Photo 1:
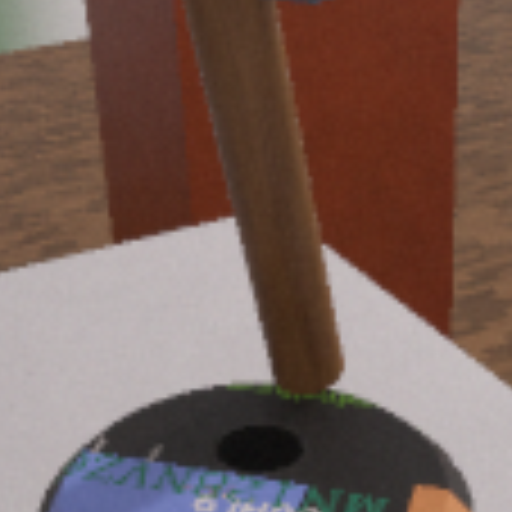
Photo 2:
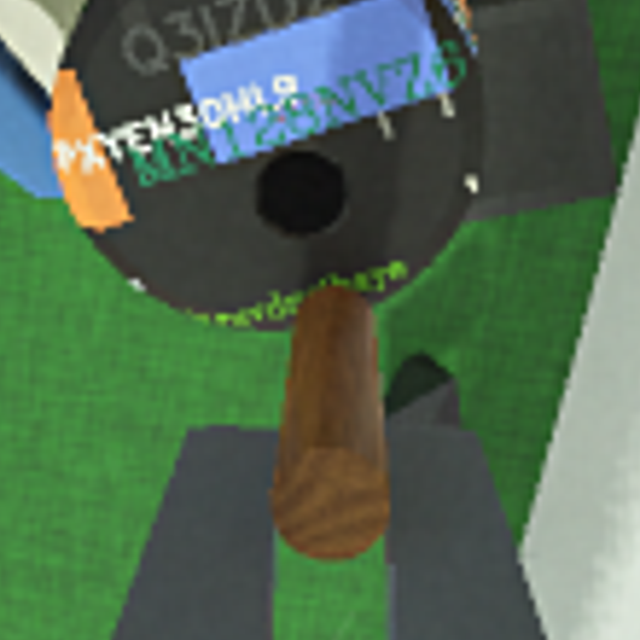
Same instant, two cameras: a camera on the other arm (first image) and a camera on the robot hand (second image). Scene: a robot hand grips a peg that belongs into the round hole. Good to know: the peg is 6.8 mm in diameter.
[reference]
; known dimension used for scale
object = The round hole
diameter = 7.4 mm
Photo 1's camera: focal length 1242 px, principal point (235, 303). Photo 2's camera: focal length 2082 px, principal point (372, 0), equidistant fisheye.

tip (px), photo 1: (308, 369)
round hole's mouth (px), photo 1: (259, 444)
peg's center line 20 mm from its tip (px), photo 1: (270, 193)
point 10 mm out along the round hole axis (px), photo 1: (254, 343)
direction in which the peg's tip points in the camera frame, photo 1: [0.19, 0.76, 0.62]
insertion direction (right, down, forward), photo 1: [0.05, 0.88, 0.47]
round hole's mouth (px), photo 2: (302, 194)
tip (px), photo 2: (334, 325)
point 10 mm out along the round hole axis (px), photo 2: (299, 239)
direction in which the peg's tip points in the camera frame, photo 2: [-0.01, -0.02, 1.00]
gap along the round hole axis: 1.0 mm
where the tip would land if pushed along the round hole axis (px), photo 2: (334, 321)
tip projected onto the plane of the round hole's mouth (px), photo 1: (308, 378)
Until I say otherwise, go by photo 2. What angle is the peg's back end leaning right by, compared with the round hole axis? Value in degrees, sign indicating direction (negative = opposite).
-0.4
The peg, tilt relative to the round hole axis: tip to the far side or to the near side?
far side
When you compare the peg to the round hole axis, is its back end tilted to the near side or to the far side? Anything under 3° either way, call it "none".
near side
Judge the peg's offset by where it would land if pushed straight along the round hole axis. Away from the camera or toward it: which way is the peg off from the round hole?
away
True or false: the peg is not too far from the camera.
False
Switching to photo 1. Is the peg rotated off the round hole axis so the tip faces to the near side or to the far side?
far side
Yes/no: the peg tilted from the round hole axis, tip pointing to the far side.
yes
